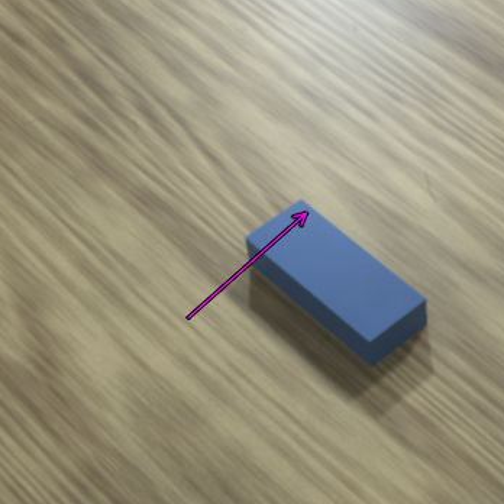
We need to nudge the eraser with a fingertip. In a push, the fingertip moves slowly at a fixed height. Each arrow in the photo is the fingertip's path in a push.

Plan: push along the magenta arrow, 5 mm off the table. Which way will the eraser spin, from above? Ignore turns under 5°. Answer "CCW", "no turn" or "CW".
CW
